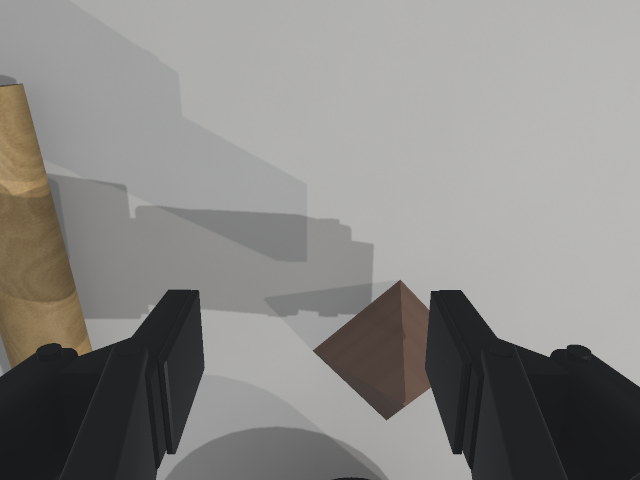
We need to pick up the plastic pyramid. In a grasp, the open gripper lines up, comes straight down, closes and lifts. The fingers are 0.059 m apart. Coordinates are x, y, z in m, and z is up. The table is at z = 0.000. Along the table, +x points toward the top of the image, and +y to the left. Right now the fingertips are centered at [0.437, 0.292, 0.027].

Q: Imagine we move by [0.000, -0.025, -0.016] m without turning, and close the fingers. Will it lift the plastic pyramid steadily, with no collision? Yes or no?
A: No

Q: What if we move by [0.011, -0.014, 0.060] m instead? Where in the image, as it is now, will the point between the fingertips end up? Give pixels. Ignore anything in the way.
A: [405, 455]

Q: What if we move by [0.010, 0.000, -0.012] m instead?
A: [315, 275]

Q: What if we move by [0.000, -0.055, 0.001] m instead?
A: [527, 328]

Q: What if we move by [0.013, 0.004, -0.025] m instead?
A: [300, 248]

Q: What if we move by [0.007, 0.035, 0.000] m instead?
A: [179, 307]
